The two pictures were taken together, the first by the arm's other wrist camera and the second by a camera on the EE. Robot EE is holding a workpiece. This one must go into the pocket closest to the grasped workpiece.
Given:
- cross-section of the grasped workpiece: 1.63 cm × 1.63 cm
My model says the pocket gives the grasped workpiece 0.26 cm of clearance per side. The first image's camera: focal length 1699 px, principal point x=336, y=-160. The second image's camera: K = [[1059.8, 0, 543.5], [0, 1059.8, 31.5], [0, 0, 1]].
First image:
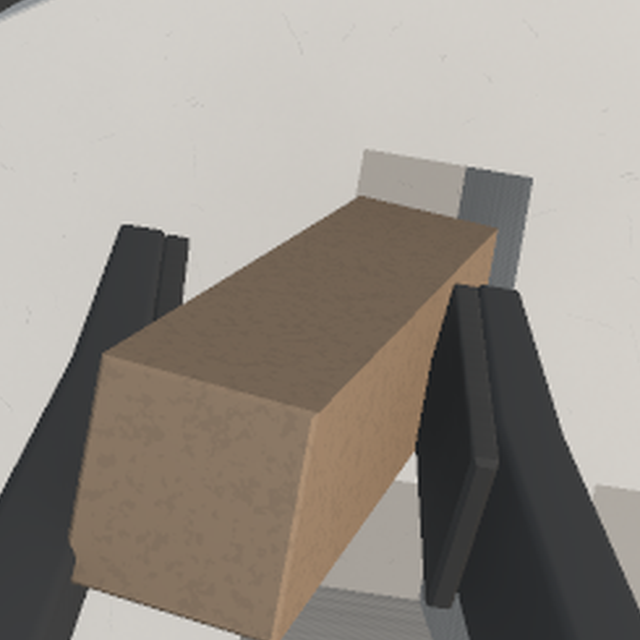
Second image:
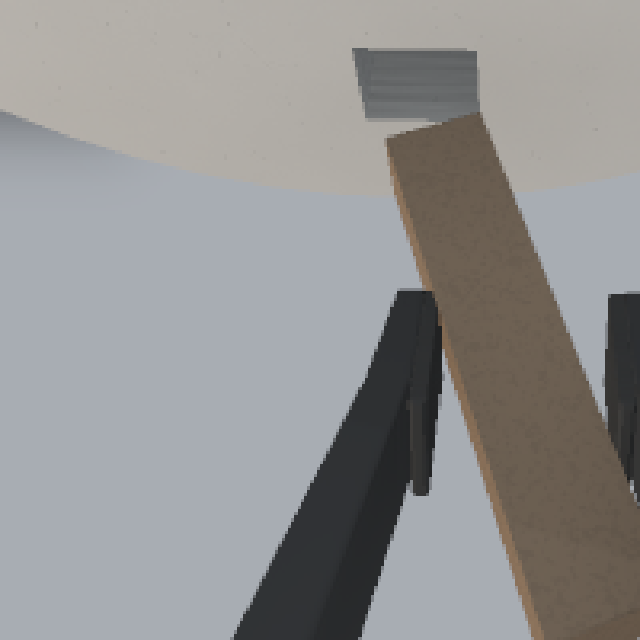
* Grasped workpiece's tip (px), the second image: x=435, y=152
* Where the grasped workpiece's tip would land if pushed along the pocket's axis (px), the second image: x=441, y=82
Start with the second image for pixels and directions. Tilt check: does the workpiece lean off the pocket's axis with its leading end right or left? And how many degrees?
Left, 20°
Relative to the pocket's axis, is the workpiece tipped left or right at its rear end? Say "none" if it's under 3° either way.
Right
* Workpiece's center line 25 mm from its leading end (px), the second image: x=479, y=277
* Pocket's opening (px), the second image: x=418, y=86
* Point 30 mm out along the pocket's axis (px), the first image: x=477, y=308
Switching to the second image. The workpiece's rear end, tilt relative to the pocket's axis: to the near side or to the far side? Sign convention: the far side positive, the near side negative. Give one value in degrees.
-5
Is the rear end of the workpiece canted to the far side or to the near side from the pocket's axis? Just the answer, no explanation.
Near side
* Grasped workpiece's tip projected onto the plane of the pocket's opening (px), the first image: x=398, y=254
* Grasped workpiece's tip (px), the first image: x=416, y=281
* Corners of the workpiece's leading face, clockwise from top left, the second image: x=384, y=136, x=480, y=110, x=482, y=166, x=393, y=192
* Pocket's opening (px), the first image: x=433, y=249
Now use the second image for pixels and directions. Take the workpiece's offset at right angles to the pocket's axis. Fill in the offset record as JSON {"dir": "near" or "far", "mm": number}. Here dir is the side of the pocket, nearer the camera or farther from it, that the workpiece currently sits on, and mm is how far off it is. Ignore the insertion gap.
{"dir": "near", "mm": 2}
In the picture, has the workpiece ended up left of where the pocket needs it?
No
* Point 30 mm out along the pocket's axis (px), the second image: x=403, y=235
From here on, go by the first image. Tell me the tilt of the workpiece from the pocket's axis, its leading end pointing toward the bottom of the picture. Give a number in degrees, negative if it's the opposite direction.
1
